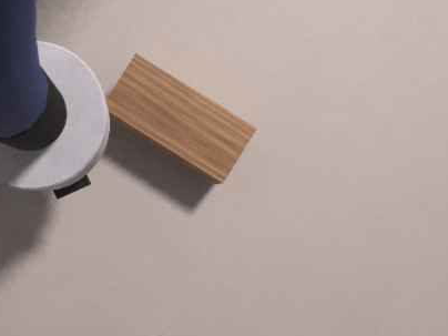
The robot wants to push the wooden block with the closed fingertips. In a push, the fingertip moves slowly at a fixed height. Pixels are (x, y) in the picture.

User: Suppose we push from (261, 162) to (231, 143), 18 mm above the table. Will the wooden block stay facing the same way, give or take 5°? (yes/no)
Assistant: yes
